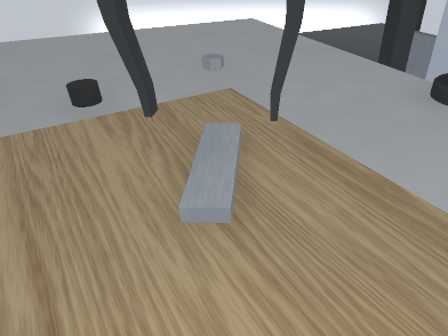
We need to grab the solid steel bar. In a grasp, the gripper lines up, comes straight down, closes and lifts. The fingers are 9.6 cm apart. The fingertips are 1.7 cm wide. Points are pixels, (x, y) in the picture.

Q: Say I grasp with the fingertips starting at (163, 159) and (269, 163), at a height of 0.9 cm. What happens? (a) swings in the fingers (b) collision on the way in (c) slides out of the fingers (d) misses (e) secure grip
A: e
